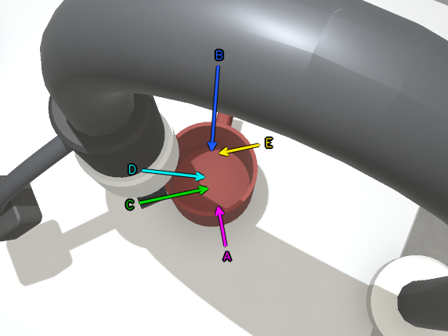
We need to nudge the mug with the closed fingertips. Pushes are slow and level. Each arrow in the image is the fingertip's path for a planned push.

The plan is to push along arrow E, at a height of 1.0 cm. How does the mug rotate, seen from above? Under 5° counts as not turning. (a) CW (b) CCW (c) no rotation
b

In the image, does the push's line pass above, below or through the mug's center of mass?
Above it

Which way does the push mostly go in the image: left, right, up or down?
left

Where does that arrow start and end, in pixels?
From (258, 145) to (220, 153)
